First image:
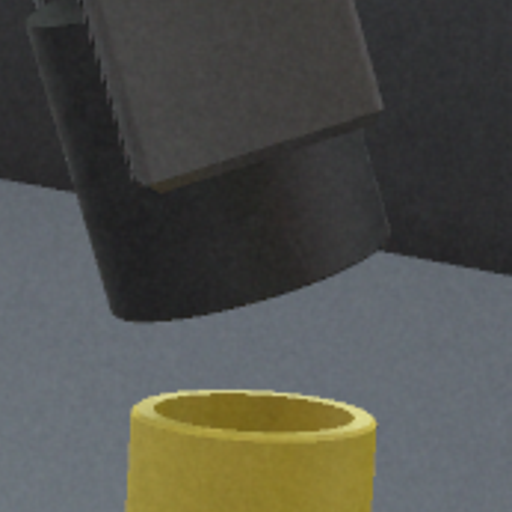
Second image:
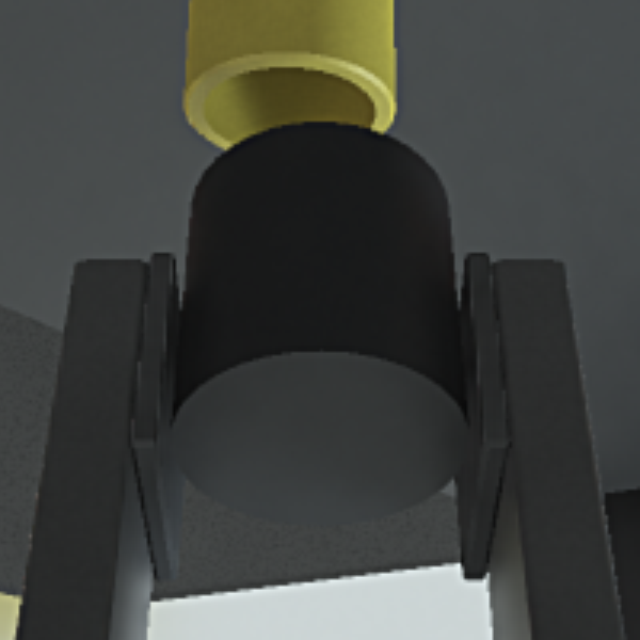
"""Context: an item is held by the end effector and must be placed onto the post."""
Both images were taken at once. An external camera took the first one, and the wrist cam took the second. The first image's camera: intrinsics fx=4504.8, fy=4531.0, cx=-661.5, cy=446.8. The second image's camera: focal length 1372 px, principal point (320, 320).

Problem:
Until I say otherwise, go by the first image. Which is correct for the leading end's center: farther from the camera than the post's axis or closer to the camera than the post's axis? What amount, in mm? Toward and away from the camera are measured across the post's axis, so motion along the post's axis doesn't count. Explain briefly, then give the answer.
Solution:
The first image: leading end at (250, 273), post at (253, 412)
The second image: leading end at (320, 218), post at (289, 113)
Let g be the gap along the axis, d the offset away from the first image's camera, and s the offset to the right in the first image
s ≈ -1.1 mm
In the first image it looks 13.3 mm out along the axis: 0.98 g + 0.19 d = 13.3
In the second image it looks 3.5 mm across the axis (right is positive): 0.99 d - 0.16 s = 3.5
Solving: g = 12.9 mm, d = 3.4 mm
Final answer: 3.4 mm farther

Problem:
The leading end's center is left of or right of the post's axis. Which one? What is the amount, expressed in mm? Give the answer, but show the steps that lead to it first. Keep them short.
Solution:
Leading end at (250, 273), post at (253, 412)
Gap along the axis ≈ 12.9 mm
Pushed straight on, it lands at (242, 405)
Its miss has a component of 11.2 px left
Scale that way ≈ 10.51 px/mm
Offset = 11.2 / 10.51 = 1.1 mm
Final answer: 1.1 mm left
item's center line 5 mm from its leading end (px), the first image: (236, 224)
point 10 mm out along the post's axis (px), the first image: (259, 310)
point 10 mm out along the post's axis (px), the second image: (287, 194)
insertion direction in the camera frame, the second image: [0.01, -0.93, 0.37]
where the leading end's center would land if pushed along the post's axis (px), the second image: (321, 112)
